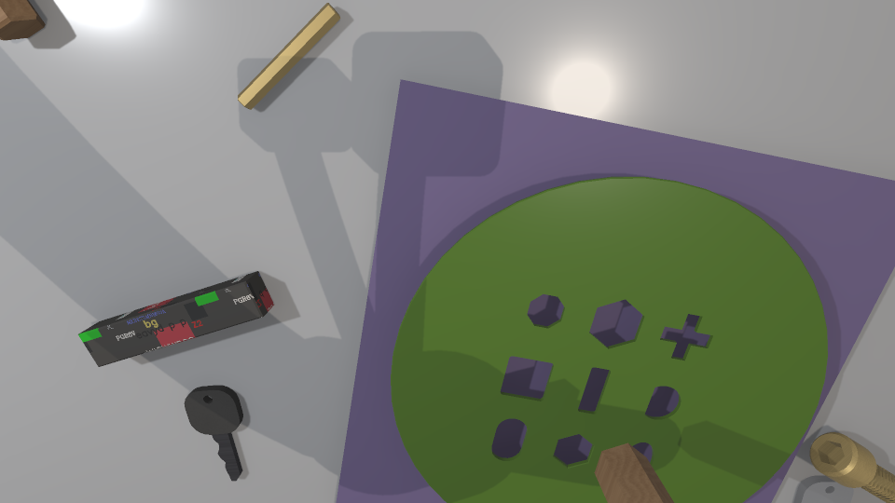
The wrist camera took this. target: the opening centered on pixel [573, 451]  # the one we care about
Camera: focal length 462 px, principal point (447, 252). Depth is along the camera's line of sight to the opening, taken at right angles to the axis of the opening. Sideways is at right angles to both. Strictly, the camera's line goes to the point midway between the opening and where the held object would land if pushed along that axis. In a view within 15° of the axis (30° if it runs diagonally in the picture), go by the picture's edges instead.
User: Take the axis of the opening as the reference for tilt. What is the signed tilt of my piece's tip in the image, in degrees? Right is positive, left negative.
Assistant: -3°

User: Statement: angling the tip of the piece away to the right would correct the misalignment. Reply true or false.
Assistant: true

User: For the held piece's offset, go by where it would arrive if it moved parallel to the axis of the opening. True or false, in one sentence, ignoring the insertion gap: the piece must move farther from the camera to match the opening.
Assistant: True, it must move farther from the camera.

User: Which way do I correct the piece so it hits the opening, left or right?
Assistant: left
